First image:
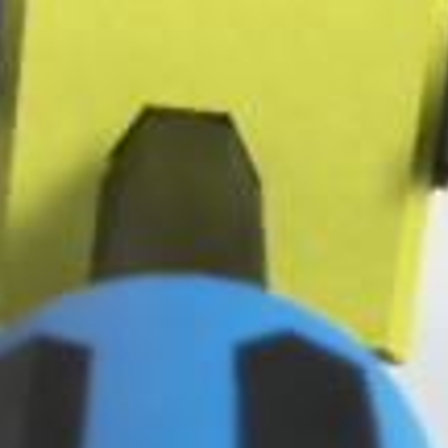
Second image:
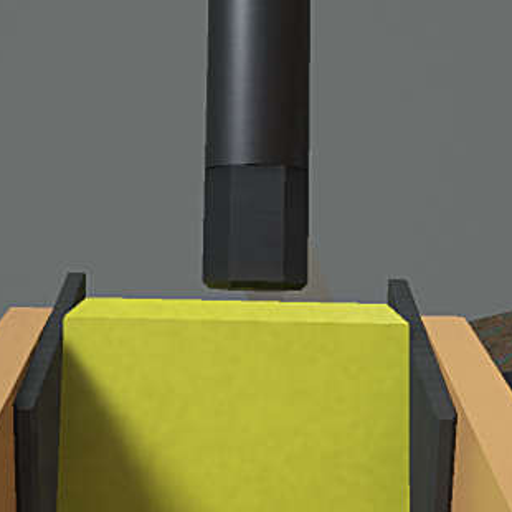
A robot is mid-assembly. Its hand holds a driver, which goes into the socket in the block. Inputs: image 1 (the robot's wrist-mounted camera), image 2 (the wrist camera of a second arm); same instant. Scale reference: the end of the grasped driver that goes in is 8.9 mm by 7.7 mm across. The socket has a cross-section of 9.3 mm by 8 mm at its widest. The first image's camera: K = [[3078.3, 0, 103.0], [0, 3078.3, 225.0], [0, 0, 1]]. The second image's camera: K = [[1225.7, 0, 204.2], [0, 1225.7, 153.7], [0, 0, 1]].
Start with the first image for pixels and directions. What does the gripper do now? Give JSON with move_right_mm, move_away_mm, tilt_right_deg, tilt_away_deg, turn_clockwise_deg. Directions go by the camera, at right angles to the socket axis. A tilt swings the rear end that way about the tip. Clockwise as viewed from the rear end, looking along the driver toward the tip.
{"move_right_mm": -0.1, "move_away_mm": 0.1, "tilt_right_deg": 0, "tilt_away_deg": 0, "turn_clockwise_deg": 0}
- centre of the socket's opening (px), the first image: (179, 178)
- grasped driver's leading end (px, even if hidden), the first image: (181, 184)
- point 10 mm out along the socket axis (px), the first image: (178, 235)
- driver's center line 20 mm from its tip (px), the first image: (178, 308)
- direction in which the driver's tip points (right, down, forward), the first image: [0.03, -0.31, 0.95]
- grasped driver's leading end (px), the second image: (254, 289)
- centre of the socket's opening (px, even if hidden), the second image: (255, 306)
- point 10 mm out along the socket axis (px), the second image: (257, 187)
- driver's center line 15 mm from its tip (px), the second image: (257, 113)
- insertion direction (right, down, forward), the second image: [-0.02, 0.99, -0.15]
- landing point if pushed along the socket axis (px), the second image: (254, 306)
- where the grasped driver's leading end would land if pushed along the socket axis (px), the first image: (181, 176)
